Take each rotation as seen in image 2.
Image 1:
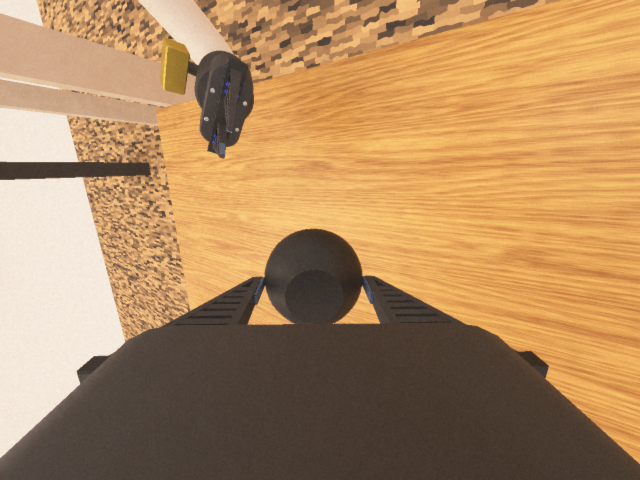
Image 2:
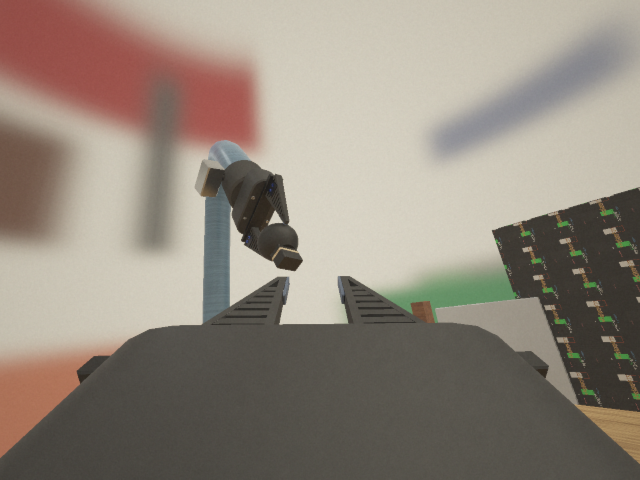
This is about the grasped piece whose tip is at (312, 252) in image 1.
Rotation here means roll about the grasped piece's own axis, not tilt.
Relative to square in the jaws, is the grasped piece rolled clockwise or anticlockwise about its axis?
Clockwise
